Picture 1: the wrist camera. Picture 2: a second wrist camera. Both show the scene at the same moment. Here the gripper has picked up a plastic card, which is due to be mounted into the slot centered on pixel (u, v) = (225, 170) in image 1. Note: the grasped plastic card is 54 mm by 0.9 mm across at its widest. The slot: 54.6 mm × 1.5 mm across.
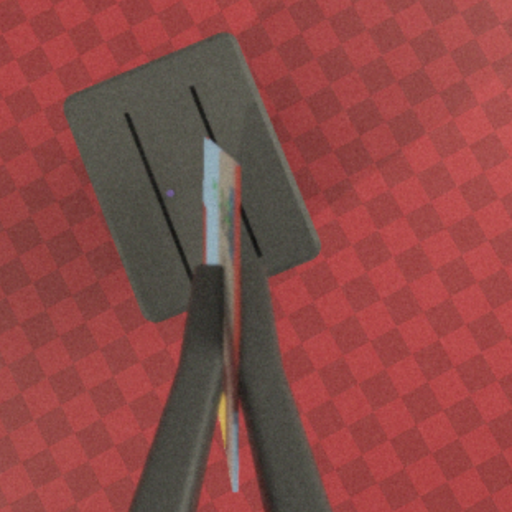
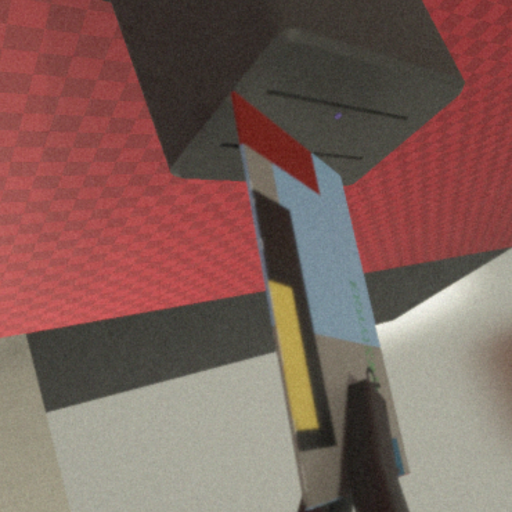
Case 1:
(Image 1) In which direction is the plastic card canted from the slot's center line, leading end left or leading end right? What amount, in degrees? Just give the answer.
left, 8.0 degrees

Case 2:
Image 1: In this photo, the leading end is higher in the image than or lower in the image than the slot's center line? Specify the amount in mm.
lower, 17.2 mm

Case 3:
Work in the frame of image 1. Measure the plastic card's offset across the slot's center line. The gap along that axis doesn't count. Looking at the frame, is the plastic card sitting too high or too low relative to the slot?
Too low

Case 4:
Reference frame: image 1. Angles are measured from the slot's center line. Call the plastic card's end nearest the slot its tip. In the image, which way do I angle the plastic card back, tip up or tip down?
Tip down

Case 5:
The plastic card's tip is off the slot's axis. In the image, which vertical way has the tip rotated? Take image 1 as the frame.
Up

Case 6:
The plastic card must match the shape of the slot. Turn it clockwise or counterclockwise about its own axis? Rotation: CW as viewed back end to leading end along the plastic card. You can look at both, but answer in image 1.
counterclockwise

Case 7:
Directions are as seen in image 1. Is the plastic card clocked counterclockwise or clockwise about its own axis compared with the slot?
clockwise
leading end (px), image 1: [205, 230]
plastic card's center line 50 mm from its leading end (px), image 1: [218, 274]
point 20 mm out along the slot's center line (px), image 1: [221, 170]
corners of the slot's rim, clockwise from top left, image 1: [189, 89], [194, 87], [261, 253], [257, 255]
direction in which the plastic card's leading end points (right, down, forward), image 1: [-0.10, -0.03, 0.99]
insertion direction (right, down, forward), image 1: [0.04, 0.07, 1.00]
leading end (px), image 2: [294, 140]
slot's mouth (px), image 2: [299, 152]
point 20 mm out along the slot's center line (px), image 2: [325, 212]
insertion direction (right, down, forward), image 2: [-0.38, -0.89, 0.26]
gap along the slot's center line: 5.5 mm
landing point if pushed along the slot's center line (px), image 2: [286, 122]
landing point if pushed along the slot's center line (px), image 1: [206, 229]
